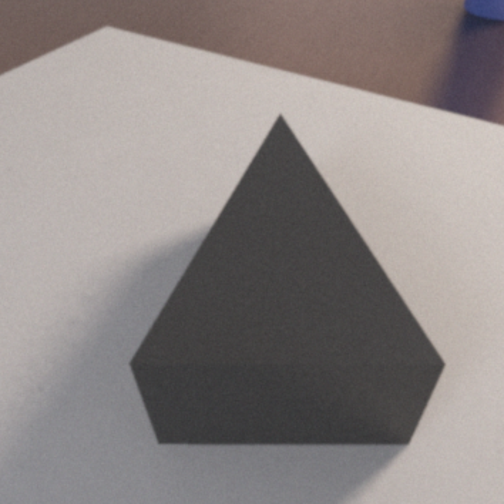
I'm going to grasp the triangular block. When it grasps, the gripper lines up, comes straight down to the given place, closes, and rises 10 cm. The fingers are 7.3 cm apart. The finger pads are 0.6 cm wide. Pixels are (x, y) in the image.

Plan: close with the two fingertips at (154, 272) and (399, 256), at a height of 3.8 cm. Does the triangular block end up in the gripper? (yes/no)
yes
